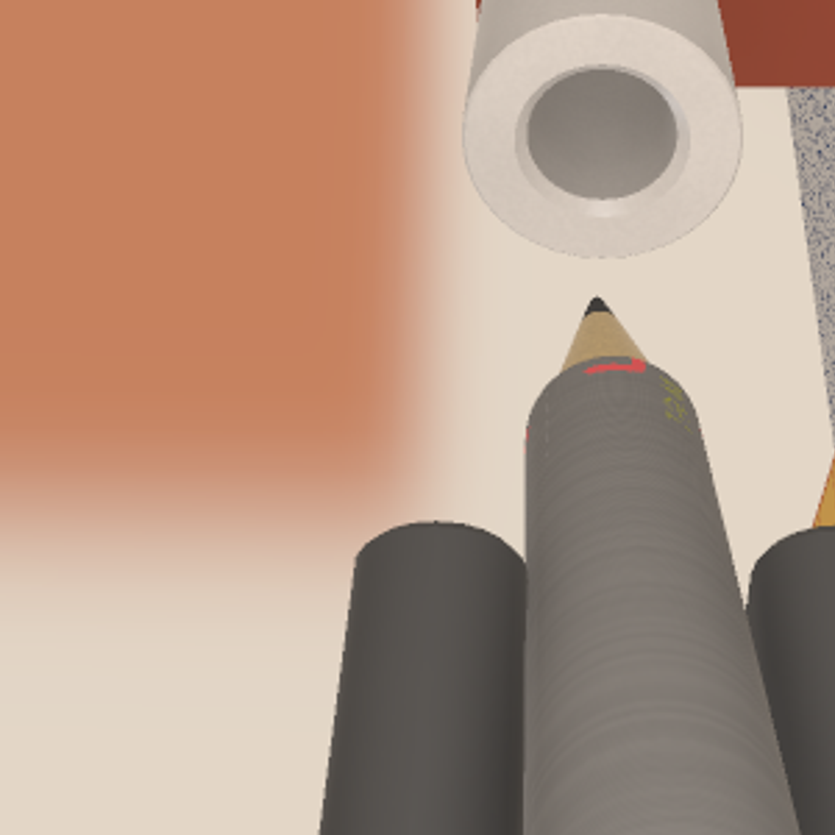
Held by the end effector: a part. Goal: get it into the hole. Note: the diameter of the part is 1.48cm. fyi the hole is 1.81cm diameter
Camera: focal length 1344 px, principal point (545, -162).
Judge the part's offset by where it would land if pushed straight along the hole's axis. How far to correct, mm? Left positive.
-1.0 mm
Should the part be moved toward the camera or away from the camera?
toward the camera
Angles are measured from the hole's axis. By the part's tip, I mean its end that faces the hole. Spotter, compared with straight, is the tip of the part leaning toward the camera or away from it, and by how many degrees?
Away from the camera, 15°
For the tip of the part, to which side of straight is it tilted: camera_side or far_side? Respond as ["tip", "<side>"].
["tip", "far_side"]
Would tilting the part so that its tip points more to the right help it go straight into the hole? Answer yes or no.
yes
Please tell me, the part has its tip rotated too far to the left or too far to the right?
Too far to the left.
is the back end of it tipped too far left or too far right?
right
